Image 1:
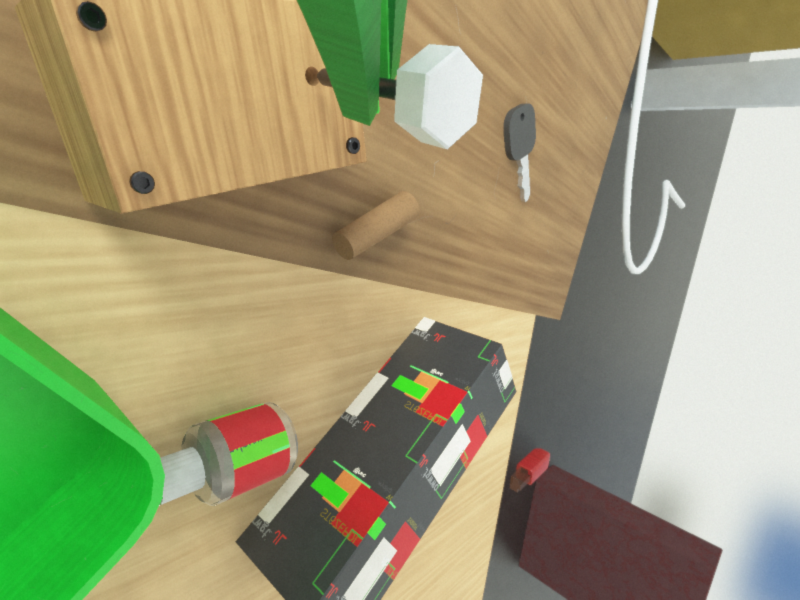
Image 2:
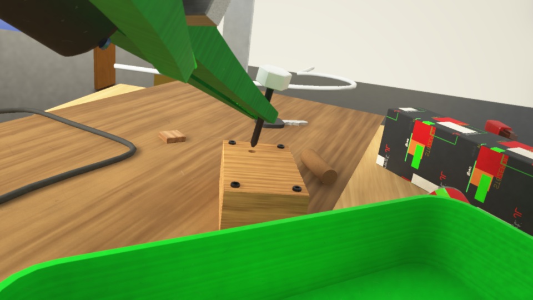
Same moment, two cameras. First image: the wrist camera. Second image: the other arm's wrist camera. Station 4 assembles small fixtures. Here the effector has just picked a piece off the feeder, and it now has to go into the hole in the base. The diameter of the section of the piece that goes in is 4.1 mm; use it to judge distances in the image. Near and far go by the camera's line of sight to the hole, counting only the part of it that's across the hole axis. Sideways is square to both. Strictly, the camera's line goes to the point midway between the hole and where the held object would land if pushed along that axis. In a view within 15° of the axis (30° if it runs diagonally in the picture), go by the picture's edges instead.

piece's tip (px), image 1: (319, 76)
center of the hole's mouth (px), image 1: (312, 76)
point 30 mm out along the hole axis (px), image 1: (393, 66)
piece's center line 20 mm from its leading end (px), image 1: (367, 84)
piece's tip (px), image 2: (252, 146)
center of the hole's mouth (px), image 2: (251, 151)
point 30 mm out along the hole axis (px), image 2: (257, 102)
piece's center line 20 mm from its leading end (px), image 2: (262, 115)
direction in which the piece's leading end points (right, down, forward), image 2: [-0.28, 0.87, 0.40]
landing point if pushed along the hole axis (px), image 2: (252, 151)
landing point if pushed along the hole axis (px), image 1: (312, 76)
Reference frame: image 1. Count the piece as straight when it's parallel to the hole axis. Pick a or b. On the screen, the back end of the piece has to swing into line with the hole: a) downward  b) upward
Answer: b
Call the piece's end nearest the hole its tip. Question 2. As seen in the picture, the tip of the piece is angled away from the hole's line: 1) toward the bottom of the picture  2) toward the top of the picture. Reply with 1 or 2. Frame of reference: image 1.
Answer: 2
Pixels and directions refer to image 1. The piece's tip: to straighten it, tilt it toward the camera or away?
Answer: Toward, by 5.7°.
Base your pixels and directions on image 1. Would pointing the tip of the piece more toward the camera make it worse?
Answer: No
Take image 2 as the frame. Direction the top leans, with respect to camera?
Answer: Toward the camera.
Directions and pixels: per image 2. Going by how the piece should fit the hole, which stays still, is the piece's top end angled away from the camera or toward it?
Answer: The top end is angled 4.2 degrees toward the camera.
